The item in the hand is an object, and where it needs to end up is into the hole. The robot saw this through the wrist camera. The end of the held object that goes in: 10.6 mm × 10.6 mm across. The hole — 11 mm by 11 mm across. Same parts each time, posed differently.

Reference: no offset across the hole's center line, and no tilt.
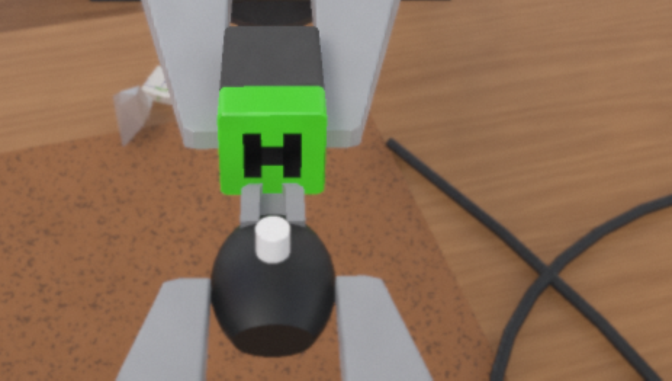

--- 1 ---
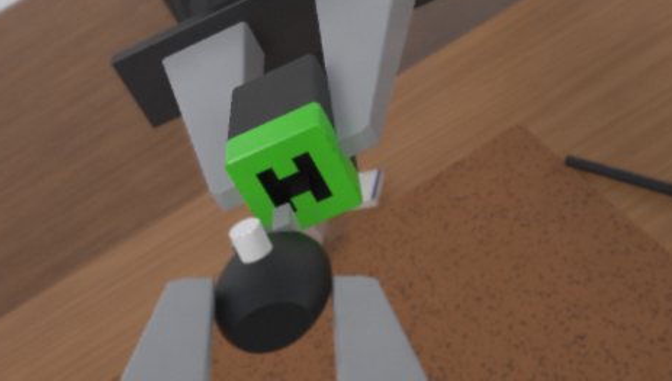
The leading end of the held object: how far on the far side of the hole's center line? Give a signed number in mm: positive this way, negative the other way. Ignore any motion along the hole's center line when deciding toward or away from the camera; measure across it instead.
+3.5
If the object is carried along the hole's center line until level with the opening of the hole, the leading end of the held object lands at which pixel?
x=273, y=201
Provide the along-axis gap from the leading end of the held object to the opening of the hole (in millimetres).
9.7

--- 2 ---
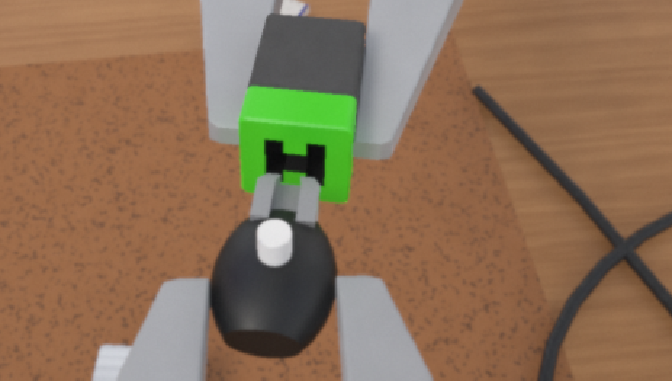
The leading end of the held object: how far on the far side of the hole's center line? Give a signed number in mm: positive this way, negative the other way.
0.0
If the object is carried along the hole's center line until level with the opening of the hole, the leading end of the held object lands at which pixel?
x=295, y=163
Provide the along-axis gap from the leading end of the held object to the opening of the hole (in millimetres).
6.5
